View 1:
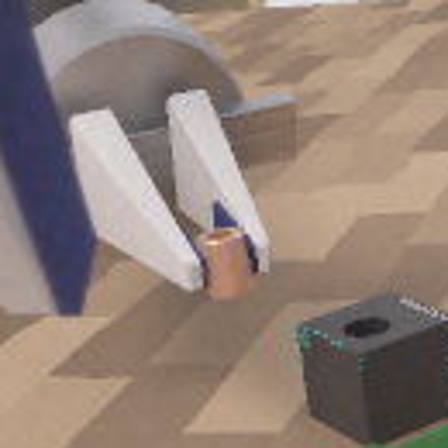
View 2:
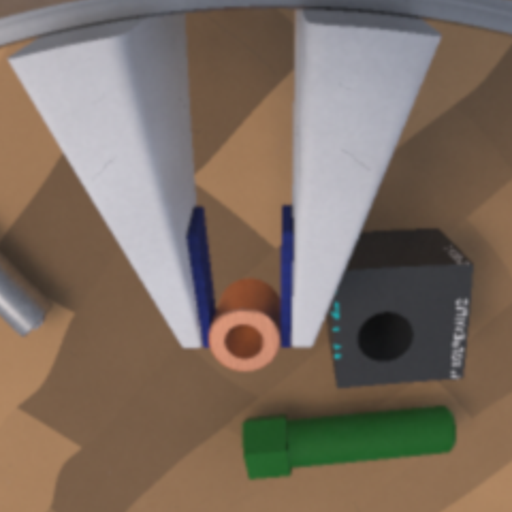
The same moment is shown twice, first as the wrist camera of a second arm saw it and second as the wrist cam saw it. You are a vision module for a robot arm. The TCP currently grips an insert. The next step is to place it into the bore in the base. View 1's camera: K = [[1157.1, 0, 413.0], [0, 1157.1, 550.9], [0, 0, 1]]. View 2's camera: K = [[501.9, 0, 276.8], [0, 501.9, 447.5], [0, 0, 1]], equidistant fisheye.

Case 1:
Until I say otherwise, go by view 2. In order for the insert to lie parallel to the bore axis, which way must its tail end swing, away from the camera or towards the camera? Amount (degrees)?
away, 2.1°
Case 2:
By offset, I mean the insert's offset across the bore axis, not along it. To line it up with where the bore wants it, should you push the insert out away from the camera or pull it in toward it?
Push out
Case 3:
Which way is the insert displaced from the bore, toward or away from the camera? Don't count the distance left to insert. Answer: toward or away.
toward
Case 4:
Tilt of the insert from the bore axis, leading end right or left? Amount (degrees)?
right, 1.0°
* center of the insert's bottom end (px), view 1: [232, 289]
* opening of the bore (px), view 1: [367, 327]
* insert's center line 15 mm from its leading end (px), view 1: [220, 237]
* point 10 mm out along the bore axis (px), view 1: [362, 293]
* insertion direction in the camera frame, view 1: [0.10, 0.84, 0.54]
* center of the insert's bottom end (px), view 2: [250, 307]
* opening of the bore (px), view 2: [385, 337]
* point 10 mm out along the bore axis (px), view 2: [393, 358]
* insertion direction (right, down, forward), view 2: [0.00, -0.66, 0.75]
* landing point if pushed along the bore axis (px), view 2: [253, 278]
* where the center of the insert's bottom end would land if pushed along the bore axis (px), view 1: [242, 342]
